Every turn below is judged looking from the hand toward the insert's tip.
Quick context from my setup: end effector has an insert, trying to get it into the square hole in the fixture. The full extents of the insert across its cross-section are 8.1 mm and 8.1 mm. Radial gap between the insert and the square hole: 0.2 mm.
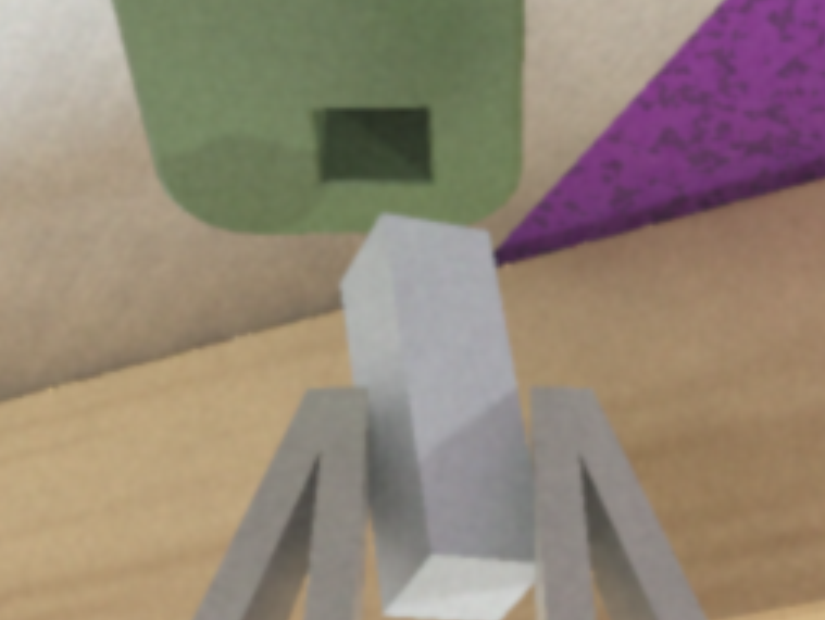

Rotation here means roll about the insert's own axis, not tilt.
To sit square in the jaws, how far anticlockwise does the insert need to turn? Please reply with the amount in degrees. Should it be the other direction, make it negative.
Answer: +23
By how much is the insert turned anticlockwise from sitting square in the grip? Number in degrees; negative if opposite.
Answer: -23
